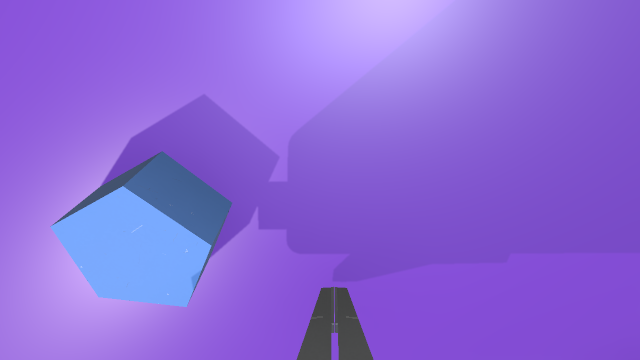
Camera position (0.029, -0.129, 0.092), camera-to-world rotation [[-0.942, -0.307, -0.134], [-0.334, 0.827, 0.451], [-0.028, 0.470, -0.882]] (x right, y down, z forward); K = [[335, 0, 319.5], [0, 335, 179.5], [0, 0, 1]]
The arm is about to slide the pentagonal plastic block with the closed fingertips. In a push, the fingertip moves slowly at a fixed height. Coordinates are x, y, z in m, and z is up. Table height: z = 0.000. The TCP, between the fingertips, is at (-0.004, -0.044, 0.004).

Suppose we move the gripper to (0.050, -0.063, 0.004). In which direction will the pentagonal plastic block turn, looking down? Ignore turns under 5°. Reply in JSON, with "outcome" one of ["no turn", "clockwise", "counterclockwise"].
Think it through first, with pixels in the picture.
The push goes from (334, 291) to (195, 204).
In the picture, it goes mostly left.
The center of mass is at (153, 232). Projected to the push's height, it's at (162, 220).
The push's line passes above the center of mass.
Pushing left, above the center of mass, turns it counterclockwise.
Answer: {"outcome": "counterclockwise"}

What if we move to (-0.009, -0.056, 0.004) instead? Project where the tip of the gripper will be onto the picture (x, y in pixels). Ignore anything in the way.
(359, 270)

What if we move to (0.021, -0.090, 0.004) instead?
(307, 158)

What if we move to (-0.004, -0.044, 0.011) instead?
(334, 306)
